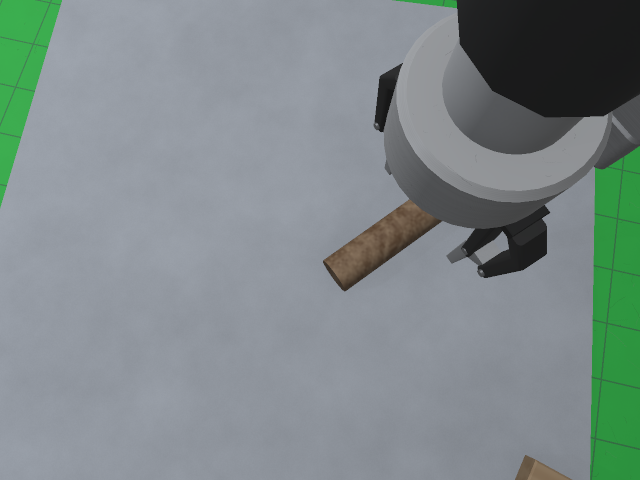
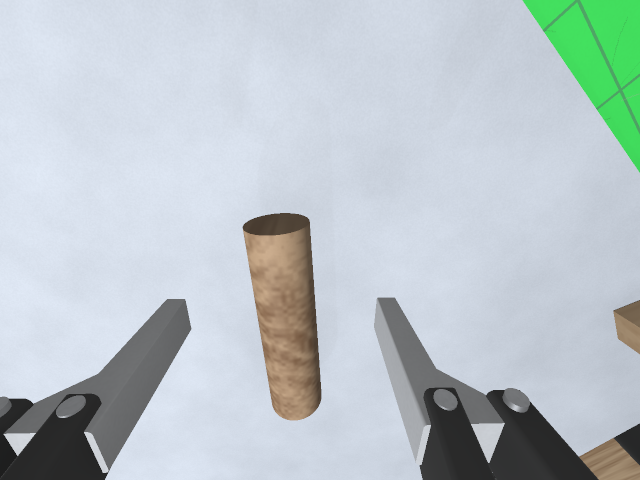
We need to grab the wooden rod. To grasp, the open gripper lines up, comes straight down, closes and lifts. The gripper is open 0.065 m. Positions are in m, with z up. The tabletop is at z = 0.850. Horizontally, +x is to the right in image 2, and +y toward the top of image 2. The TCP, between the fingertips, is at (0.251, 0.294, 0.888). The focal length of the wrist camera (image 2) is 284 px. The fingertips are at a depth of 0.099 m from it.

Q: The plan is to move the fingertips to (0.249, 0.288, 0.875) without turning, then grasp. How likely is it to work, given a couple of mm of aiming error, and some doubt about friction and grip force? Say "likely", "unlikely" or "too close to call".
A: unlikely
